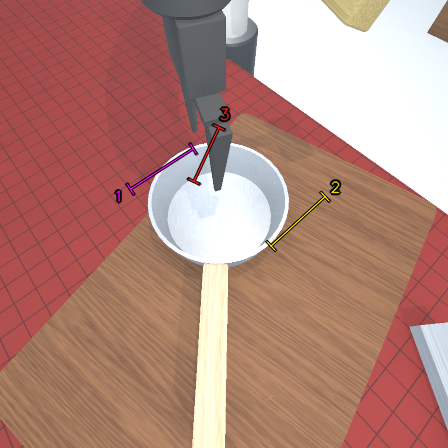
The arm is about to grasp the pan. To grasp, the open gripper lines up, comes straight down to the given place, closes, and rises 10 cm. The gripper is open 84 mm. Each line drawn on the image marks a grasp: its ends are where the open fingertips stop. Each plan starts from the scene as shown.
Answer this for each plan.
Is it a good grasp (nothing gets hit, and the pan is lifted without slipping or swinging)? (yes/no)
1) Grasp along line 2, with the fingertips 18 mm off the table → no
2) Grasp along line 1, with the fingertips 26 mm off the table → no
